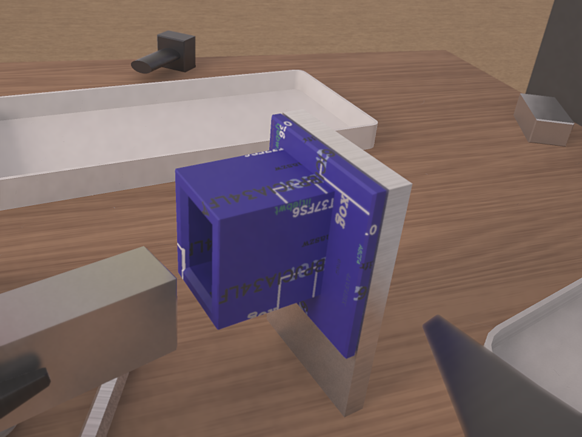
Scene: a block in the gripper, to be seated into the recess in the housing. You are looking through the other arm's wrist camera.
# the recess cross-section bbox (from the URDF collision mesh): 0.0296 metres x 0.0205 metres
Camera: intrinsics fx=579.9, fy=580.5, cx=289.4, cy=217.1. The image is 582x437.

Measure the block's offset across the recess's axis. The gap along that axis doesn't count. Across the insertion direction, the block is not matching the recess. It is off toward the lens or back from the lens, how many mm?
Back from the lens, 8.2 mm.
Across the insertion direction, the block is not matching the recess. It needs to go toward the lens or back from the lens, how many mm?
Toward the lens, 8.2 mm.
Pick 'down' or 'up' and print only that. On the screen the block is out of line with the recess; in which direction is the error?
down
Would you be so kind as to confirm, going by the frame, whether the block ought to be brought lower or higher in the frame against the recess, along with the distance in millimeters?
Higher, 11.7 mm
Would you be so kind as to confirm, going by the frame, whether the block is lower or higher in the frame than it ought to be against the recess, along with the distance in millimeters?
Lower, 11.7 mm
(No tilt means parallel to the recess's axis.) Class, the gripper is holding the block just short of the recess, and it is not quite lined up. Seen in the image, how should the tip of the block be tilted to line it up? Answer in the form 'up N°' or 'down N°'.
down 5°
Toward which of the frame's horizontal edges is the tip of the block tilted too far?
Toward the top edge
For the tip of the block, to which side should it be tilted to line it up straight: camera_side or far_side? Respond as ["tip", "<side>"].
["tip", "camera_side"]
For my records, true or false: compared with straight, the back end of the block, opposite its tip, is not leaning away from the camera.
True
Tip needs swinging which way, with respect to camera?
Toward the camera.
